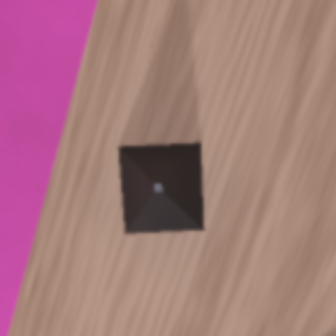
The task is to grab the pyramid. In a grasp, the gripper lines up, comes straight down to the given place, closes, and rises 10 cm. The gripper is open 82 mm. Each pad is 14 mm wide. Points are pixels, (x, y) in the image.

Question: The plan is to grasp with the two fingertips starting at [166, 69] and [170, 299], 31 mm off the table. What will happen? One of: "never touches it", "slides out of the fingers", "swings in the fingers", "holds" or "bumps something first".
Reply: holds
